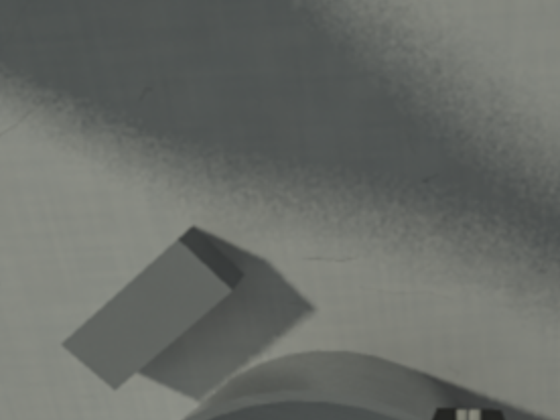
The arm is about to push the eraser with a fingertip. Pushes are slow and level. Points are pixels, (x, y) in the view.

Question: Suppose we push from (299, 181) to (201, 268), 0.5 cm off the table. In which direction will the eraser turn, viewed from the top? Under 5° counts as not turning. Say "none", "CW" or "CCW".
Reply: none
